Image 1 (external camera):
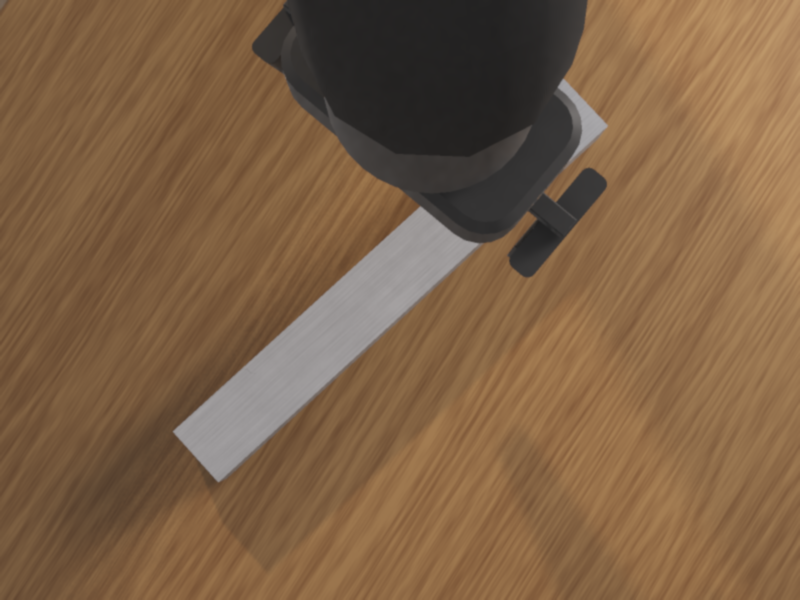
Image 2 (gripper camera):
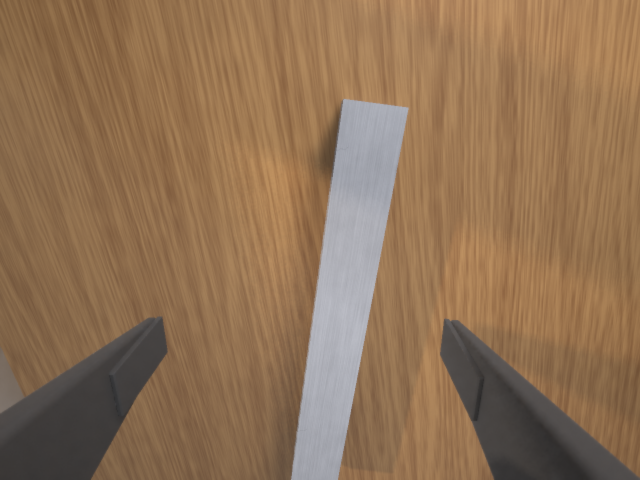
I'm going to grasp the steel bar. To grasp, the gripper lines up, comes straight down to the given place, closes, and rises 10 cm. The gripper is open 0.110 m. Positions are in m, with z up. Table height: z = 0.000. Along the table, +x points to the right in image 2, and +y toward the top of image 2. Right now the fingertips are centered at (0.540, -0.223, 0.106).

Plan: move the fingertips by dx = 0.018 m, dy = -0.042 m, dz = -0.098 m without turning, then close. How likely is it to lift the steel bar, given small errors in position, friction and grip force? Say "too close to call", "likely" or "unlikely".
too close to call

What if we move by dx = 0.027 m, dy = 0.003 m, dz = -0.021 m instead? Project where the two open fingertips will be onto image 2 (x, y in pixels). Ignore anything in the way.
(244, 304) and (490, 306)

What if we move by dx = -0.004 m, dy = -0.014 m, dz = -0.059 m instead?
(206, 298) and (402, 300)
